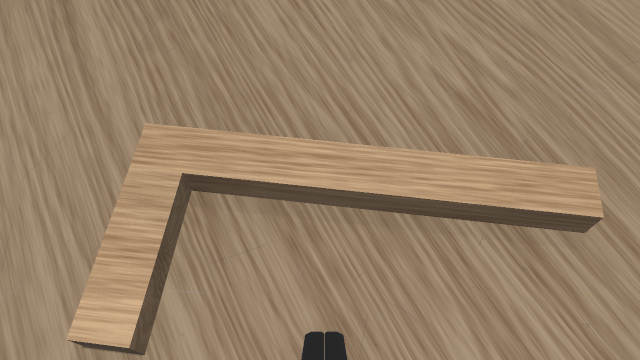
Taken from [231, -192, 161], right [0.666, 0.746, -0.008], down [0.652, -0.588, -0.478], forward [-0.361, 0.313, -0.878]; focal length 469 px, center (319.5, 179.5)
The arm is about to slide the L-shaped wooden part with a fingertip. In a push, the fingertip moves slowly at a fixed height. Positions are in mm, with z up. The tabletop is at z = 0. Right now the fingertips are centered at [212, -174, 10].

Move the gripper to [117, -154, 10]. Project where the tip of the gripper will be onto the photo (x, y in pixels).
[201, 117]

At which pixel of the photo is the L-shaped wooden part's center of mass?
[303, 196]

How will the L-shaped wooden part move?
It slides, and turns clockwise by about 15° (seen from above).
